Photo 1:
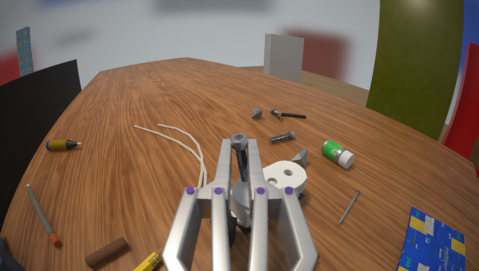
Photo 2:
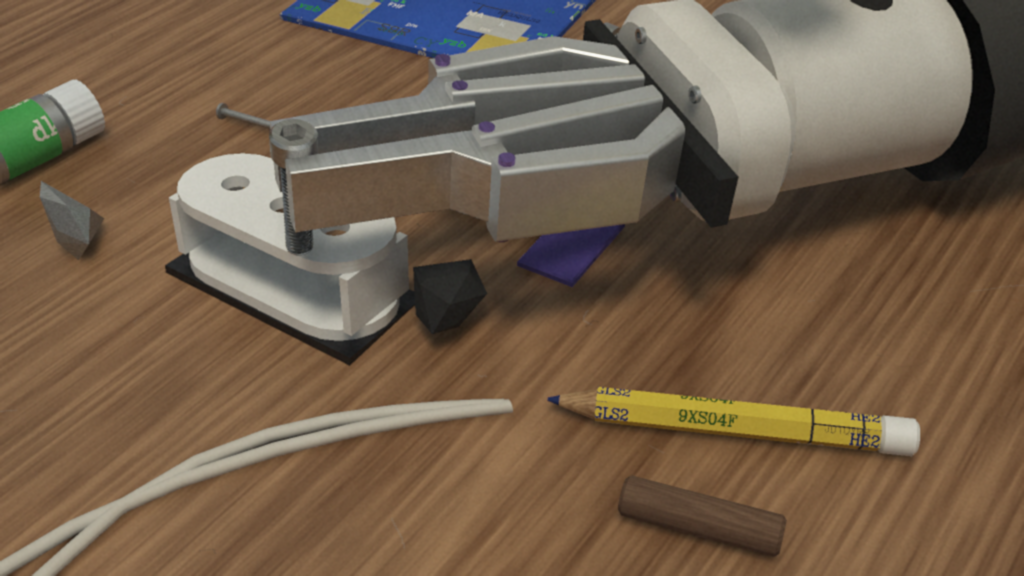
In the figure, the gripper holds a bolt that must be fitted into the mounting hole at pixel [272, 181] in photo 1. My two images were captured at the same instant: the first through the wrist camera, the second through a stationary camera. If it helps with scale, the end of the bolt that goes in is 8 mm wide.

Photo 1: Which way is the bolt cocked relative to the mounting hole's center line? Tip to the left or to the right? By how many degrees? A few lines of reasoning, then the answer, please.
Tip at [245, 179]
30 mm back along its center line: [240, 151]
If it were straight, that would be at [248, 150]
The difference has a component of 7.4 px to the left
At about 1.33 px/mm, that's 7.4 / 1.33 = 5.6 mm
Its tail end leans asin(5.6 / 30) = 11° that way, so its tip points to the right
Answer: right, 11°

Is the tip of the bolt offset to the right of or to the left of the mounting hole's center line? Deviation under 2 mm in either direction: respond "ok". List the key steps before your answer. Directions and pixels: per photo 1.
Tip at [245, 179], mounting hole at [272, 181]
Gap along the axis ≈ 0.8 mm
Pushed straight in, it lands at [245, 179]
Its miss has a component of 27.3 px to the left
Scale that way ≈ 1.17 px/mm
Offset = 27.3 / 1.17 = 23.3 mm
Answer: left

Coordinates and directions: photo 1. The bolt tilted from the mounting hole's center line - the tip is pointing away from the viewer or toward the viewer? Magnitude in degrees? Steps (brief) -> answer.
Tip at [245, 179]
30 mm back along its center line: [240, 151]
If it were straight, that would be at [248, 150]
The difference has a component of 1.0 px toward the viewer
At about 0.8 px/mm, that's 1.0 / 0.8 = 1.2 mm
Its tail end leans asin(1.2 / 30) = 2° that way, so its tip points away from the viewer
Answer: away, 2°
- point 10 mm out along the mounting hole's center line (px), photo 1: [274, 172]
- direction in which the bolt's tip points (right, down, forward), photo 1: [0.13, 0.84, 0.53]
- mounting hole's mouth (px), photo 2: [284, 204]
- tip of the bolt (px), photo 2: [299, 246]
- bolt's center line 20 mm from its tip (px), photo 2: [296, 195]
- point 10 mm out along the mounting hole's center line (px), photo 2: [280, 176]
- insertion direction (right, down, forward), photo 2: [-0.03, 0.79, 0.61]
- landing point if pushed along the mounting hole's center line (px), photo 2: [299, 248]
